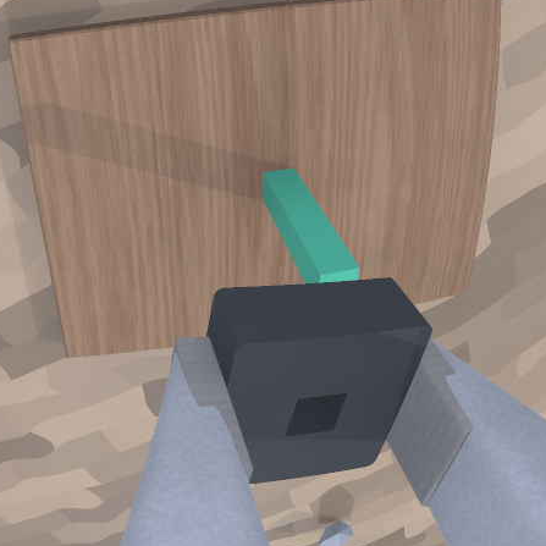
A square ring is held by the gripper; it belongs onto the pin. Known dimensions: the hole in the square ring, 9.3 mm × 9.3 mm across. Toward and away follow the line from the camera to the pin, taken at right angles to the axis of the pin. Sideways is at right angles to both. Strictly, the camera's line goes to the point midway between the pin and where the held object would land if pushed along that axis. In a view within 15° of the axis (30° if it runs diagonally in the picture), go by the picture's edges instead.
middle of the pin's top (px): [338, 288]
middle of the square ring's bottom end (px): [290, 359]
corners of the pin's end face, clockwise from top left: [320, 275], [359, 268], [355, 301], [317, 309]
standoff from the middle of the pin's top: 16.3 mm
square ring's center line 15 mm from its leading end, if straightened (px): [310, 415]
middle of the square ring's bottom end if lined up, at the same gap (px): [364, 337]
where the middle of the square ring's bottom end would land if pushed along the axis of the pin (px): [270, 308]

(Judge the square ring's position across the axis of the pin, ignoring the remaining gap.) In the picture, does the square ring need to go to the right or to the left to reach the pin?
It needs to go to the right.

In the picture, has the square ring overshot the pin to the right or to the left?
It has overshot to the left.

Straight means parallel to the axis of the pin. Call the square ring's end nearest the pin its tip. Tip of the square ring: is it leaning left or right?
Left.

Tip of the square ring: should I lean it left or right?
Right.

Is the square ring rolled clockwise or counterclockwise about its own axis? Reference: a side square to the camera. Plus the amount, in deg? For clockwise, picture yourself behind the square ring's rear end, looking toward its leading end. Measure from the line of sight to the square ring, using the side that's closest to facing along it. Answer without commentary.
clockwise, 31.0°

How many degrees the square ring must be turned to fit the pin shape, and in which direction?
9.9° counterclockwise

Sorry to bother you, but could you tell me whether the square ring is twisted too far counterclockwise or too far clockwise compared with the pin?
Clockwise
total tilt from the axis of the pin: 3.6°
